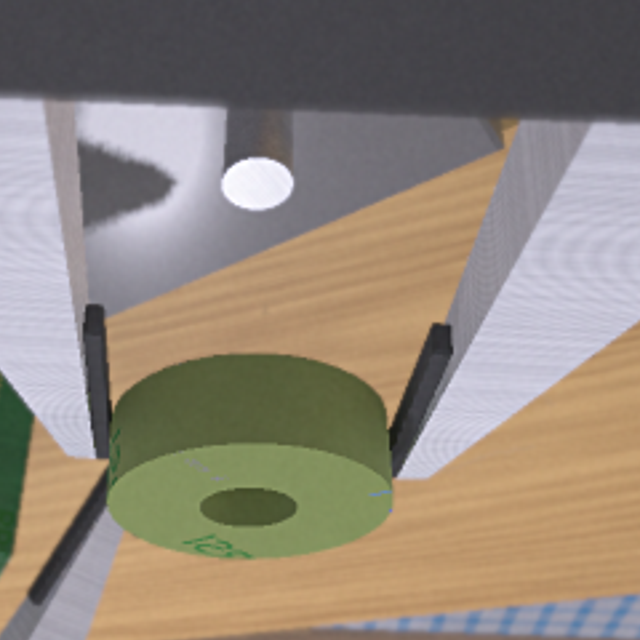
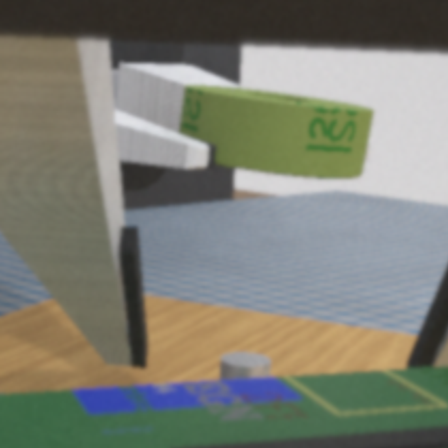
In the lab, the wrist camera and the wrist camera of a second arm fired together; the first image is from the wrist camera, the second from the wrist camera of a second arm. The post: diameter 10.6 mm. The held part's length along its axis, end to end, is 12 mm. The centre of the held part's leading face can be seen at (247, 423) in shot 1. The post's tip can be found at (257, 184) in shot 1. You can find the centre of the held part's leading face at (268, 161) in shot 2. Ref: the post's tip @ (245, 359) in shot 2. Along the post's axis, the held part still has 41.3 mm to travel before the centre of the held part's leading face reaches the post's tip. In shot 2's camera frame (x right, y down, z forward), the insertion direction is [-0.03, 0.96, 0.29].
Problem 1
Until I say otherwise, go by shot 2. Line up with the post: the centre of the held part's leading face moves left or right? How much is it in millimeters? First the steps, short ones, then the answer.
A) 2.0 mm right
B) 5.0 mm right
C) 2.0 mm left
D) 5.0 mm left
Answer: Leading end at (268, 161), post at (245, 359)
Gap along the axis ≈ 41.3 mm
Pushed straight on, it lands at (255, 362)
Its miss has a component of 9.6 px right
Scale that way ≈ 4.79 px/mm
Offset = 9.6 / 4.79 = 2.0 mm
Final answer: C

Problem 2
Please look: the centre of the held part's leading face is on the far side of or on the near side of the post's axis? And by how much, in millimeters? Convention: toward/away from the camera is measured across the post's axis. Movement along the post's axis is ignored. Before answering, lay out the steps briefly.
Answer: Shot 2: leading end at (268, 161), post at (245, 359)
Shot 1: leading end at (247, 423), post at (257, 184)
Let g be the gap along the axis, d the offset away from shot 2's camera, and s the offset to the right in shot 2
s ≈ 2.0 mm
In shot 2 it looks 39.0 mm out along the axis: 0.96 g + 0.28 d = 39.0
In shot 1 it looks -0.3 mm across the axis (right is positive): 0.73 d + 0.68 s = -0.3
Solving: g = 41.3 mm, d = -2.3 mm
Final answer: near side, 2.3 mm

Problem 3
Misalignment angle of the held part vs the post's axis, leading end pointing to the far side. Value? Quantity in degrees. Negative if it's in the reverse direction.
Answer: 1

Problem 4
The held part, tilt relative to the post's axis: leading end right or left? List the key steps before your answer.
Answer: Leading end at (268, 161)
10 mm back along its center line: (276, 109)
If it were straight, that would be at (272, 109)
The difference has a component of 4.6 px right
At about 5.2 px/mm, that's 4.6 / 5.2 = 0.9 mm
Its tail end leans asin(0.9 / 10) = 5° that way, so its leading end points left
Final answer: left
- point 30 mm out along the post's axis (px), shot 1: (252, 343)
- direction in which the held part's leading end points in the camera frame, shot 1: [0.05, -0.89, 0.45]
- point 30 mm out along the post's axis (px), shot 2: (254, 217)
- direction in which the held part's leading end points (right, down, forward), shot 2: [-0.12, 0.94, 0.32]
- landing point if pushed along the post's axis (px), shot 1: (254, 198)

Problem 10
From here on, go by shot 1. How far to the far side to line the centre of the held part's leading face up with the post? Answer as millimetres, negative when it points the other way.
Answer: -3.0
